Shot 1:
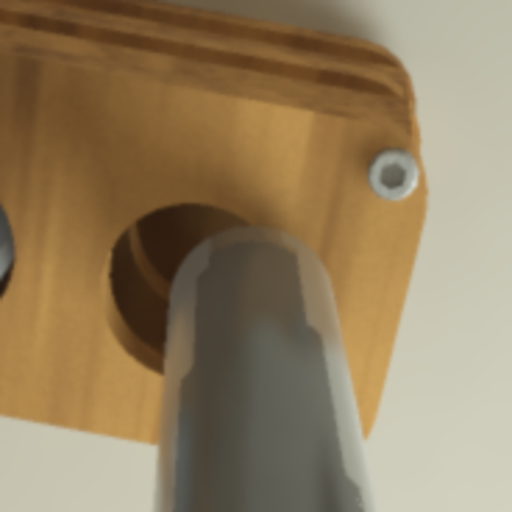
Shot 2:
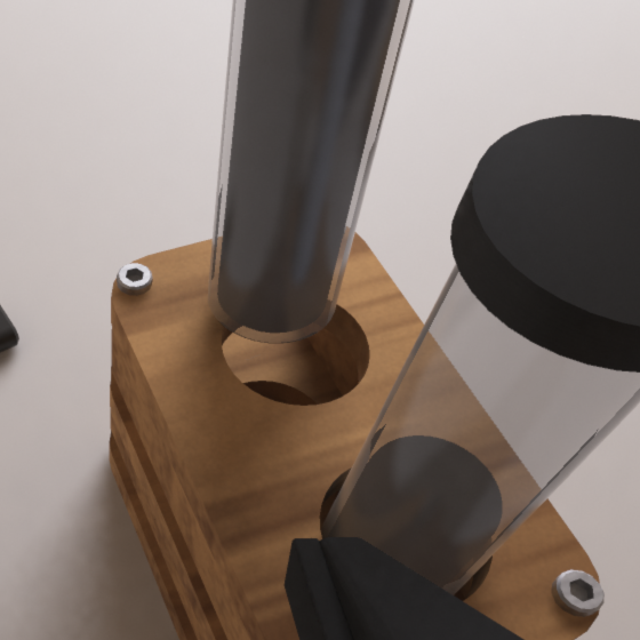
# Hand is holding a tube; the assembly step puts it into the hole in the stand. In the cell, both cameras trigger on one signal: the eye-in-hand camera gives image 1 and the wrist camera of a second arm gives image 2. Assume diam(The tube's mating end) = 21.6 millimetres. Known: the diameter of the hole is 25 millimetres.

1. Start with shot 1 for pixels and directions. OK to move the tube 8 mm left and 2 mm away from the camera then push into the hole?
No. Swing the tube's tail end 5 degrees left, pivoting on its tip. Then make that move, and slide it straight in.
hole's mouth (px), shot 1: [192, 295]
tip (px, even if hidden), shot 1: [251, 304]
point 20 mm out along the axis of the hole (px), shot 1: [175, 349]
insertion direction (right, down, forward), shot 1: [0.10, -0.51, 0.86]
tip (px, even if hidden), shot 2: [270, 301]
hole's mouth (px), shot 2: [295, 345]
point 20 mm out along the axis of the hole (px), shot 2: [321, 262]
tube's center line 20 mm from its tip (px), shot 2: [286, 206]
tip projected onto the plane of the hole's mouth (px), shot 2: [267, 313]
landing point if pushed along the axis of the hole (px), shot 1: [252, 296]

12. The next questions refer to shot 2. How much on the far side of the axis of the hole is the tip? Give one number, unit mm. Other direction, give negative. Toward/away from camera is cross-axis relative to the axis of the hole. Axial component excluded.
5
